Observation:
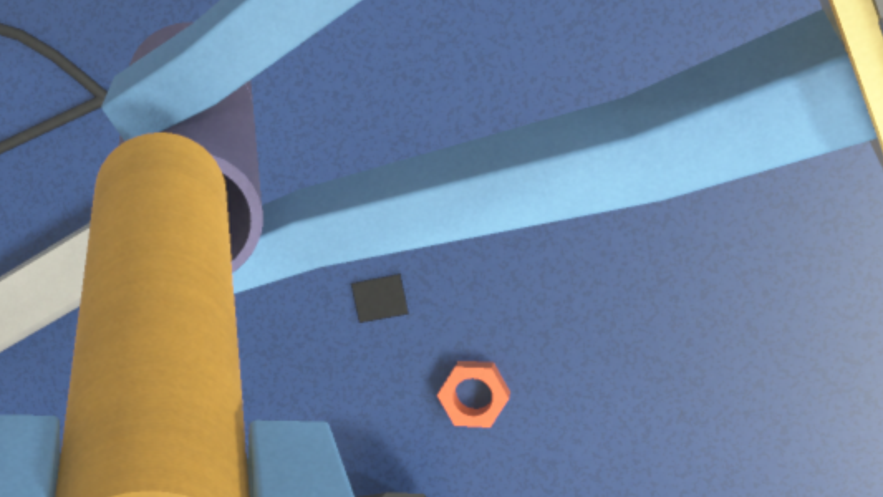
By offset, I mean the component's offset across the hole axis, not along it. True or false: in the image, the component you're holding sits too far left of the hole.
True
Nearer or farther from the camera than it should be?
nearer
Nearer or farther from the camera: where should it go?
farther
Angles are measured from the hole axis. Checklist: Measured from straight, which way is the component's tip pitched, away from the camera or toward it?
The tip is pitched 2° away from the camera.
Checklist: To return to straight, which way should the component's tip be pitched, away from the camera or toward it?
The tip should be pitched 2° toward the camera.
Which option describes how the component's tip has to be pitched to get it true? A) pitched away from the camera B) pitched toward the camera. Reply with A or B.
B
